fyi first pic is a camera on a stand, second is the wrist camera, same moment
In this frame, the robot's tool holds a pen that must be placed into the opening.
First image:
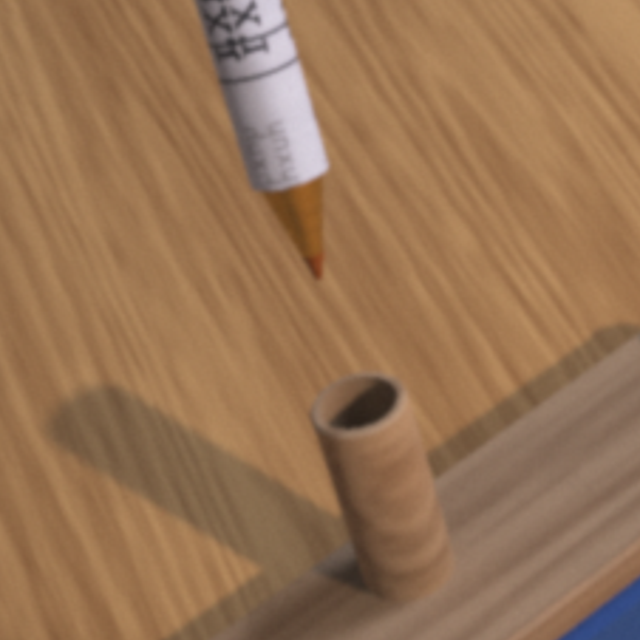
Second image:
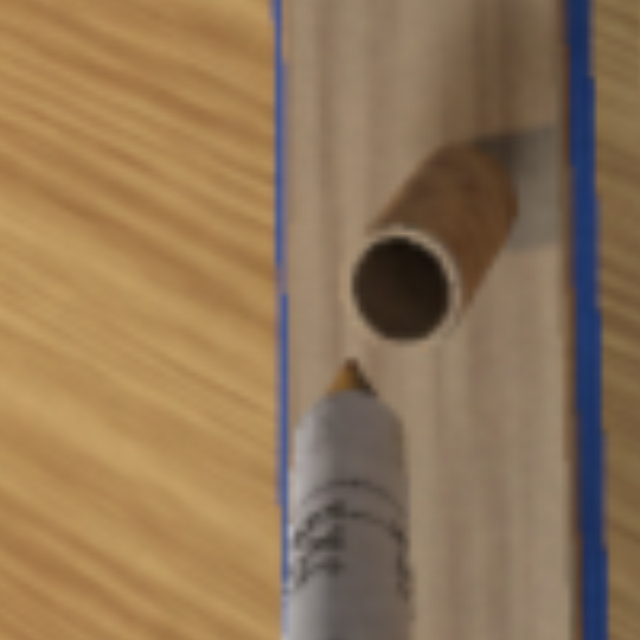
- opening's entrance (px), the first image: (358, 402)
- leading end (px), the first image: (319, 278)
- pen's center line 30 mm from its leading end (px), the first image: (250, 44)
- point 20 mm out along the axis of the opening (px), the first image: (320, 280)
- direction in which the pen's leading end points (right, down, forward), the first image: [0.26, 0.88, 0.39]
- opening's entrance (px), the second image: (401, 289)
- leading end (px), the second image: (351, 363)
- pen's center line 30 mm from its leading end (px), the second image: (349, 562)
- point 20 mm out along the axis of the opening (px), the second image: (351, 362)
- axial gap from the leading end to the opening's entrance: 20.3 mm
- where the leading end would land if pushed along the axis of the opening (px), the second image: (402, 289)
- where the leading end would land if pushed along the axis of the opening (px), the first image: (357, 402)
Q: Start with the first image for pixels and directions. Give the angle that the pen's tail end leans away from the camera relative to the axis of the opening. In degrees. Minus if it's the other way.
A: 16.3
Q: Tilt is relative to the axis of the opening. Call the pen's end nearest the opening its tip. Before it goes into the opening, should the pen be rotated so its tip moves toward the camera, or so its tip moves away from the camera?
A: It should be rotated so its tip moves away from the camera.
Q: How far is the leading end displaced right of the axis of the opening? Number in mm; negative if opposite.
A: 0.0
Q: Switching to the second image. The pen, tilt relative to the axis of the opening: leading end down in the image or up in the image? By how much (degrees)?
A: up, 7.6°
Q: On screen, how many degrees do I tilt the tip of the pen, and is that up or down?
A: 7.6°, down
